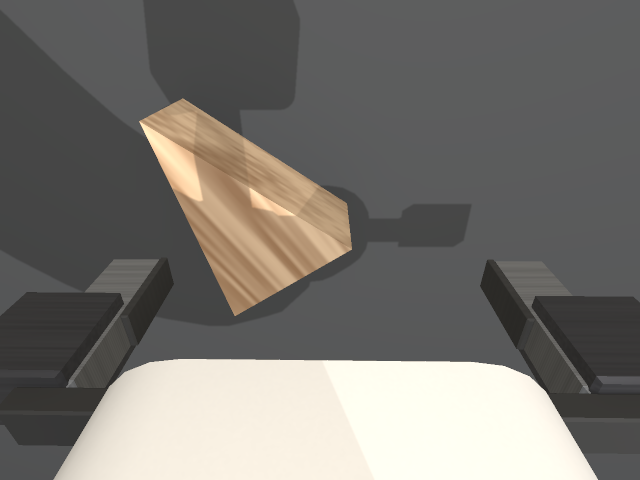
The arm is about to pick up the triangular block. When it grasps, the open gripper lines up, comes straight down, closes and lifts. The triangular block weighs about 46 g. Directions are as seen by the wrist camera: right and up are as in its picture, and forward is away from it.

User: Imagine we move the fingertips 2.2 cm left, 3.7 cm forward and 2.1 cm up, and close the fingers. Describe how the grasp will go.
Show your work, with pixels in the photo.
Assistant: Open fingertips: (155, 213) and (390, 214)
Their height above the table: 1.1 cm
Way in: clear.
The fingers overlap it by 2.7 cm from their tips.
Width at the pads: 5.3 cm
Once gripped, the pads press on it about 5° from head-on.
Weight: about 46 g
Center of mass: (256, 214), 1.3 cm horizontally from the middle of where it's gripped
The pads can hold that.
Answer: It's held firmly, and lifts cleanly.

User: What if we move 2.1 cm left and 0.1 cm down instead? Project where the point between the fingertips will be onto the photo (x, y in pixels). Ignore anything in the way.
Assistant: (260, 275)

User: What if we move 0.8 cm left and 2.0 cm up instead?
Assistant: (301, 207)
